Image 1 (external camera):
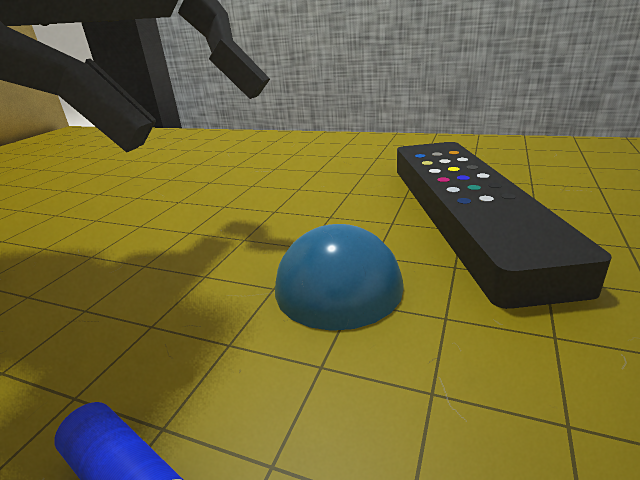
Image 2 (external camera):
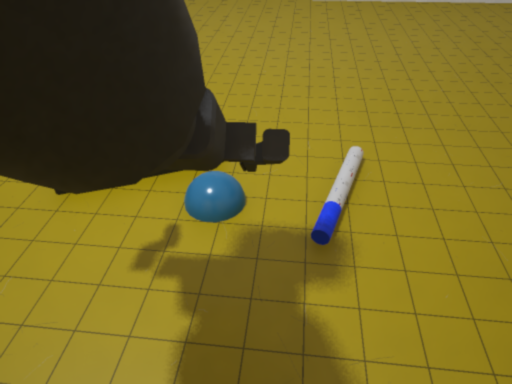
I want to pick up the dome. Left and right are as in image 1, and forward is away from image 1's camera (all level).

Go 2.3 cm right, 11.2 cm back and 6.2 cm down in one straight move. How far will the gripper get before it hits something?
All the way
